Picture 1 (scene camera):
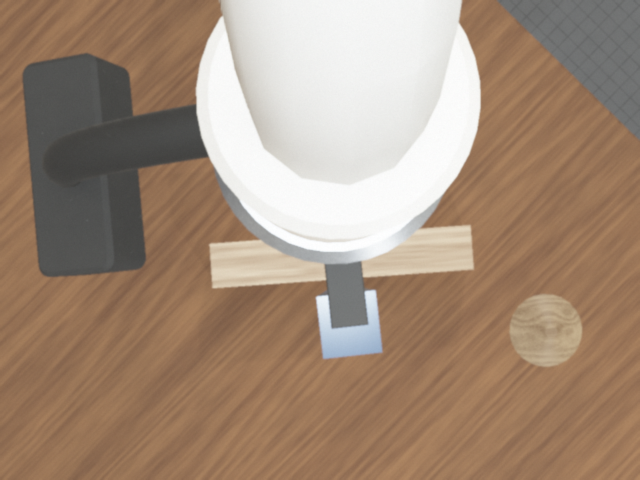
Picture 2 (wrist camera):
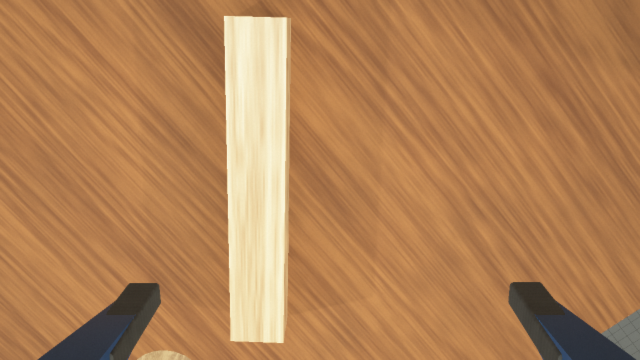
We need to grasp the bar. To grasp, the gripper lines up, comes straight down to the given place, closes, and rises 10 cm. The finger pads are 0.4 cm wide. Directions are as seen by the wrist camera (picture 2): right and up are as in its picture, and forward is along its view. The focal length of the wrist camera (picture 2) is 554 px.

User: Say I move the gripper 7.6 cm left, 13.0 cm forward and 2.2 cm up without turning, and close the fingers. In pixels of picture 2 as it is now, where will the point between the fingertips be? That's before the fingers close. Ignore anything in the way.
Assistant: (180, 199)

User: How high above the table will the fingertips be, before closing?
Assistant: 1.0 cm

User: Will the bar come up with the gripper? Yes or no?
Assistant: No

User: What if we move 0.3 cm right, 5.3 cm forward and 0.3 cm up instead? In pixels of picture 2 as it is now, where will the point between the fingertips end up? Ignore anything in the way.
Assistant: (338, 256)

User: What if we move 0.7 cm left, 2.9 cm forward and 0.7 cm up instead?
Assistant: (311, 252)

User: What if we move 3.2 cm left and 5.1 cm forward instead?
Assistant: (245, 265)
